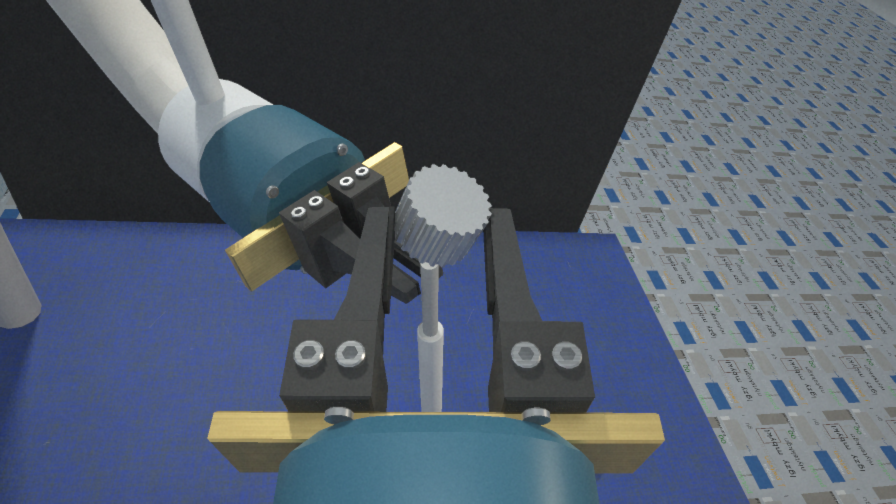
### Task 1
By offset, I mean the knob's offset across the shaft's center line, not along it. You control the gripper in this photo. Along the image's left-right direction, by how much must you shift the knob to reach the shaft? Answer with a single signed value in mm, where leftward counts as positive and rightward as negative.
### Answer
+0.9 mm
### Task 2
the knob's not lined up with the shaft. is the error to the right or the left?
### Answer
to the right
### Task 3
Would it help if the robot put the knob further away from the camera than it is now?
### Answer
Yes
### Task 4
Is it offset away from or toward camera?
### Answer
Toward
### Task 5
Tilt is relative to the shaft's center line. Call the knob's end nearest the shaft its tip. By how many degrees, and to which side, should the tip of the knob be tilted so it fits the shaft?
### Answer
18.3° to the right
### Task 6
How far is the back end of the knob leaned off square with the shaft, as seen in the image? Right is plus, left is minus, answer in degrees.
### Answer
18.3°
